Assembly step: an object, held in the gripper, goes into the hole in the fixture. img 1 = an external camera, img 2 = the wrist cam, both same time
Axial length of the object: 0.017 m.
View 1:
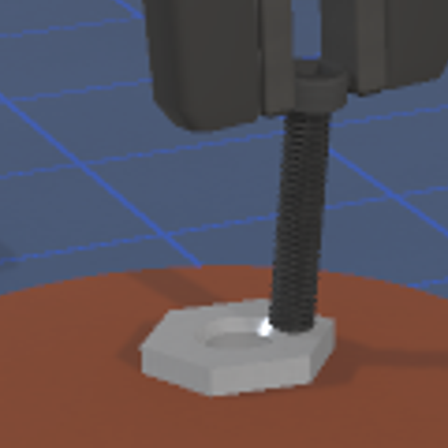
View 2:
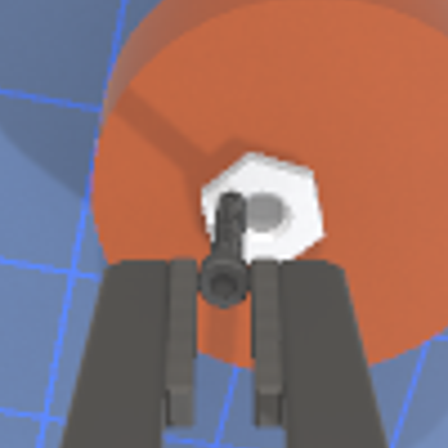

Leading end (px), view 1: (291, 324)
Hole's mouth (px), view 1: (238, 333)
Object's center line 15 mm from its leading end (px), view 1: (309, 100)
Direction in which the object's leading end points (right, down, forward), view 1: [-0.09, 0.97, 0.24]
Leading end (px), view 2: (232, 204)
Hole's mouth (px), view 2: (263, 217)
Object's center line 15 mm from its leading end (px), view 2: (224, 274)
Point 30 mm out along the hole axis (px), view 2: (271, 407)
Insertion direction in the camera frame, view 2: [0.00, -0.51, 0.86]
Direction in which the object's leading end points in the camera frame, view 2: [0.05, -0.42, 0.91]
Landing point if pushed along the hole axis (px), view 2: (232, 202)
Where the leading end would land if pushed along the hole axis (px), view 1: (291, 329)
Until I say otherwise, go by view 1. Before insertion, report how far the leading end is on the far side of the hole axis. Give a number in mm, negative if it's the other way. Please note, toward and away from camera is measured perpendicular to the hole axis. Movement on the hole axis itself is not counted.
0.3
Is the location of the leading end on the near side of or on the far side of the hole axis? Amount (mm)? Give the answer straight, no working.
Far side, 0.3 mm
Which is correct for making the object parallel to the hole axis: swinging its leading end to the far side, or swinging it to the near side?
Near side
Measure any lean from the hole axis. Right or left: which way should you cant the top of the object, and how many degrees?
Left, 5 degrees
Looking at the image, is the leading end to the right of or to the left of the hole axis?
Right
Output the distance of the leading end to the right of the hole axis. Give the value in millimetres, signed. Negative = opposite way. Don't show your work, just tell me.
3.4
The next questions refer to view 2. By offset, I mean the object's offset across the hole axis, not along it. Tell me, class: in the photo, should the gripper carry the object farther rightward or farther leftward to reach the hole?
It should carry it farther rightward.
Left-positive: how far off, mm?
2.9 mm
